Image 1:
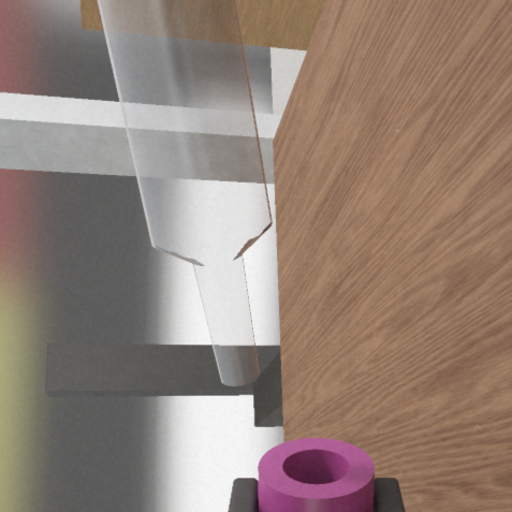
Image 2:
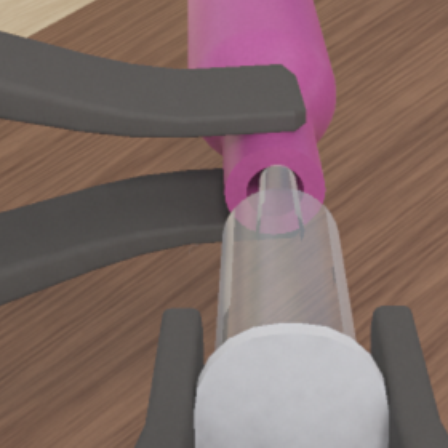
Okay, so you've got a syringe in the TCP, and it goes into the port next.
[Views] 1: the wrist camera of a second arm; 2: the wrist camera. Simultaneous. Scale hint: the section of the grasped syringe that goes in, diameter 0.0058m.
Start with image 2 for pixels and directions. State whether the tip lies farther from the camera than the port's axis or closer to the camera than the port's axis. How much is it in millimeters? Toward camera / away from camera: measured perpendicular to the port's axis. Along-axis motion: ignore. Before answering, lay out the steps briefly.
Image 2: tip at x=277, y=181, port at x=275, y=191
Image 1: tip at x=240, y=376, port at x=316, y=466
Let g be the gap along the axis, d the offset away from image 2's camera, and s the offset to the right in image 2
s ≈ 0.5 mm
In image 2 it looks -1.3 mm out along the axis: 0.53 g + 0.85 d = -1.3
In image 1 it looks 10.3 mm out along the axis: 0.86 g + 0.07 d + 0.5 s = 10.3
Solving: g = 12.4 mm, d = -9.3 mm
Answer: 9.3 mm closer
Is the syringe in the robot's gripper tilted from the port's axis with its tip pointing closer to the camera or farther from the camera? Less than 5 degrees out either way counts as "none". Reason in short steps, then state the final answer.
If it were straight, the syringe would be seen about 31° from end-on
It's seen about 23° from end-on
Its rear end leans 31 - 23 = 8° closer to the camera, so its tip points farther from the camera
Answer: farther
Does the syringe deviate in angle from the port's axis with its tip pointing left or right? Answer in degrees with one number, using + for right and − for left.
2
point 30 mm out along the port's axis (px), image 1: x=317, y=231
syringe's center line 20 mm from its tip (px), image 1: x=209, y=216
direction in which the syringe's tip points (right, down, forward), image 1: [0.14, 0.93, 0.34]
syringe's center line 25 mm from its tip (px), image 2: x=281, y=269
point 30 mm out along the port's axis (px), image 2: x=292, y=322
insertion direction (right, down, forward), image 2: [-0.03, -0.38, 0.92]
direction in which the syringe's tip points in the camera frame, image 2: [0.02, -0.25, 0.97]
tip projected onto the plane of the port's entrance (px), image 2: x=271, y=136
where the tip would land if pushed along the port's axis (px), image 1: x=242, y=468
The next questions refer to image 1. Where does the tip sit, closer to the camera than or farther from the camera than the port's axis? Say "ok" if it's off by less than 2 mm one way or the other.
ok
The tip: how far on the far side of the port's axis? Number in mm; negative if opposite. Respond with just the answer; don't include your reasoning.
-0.1
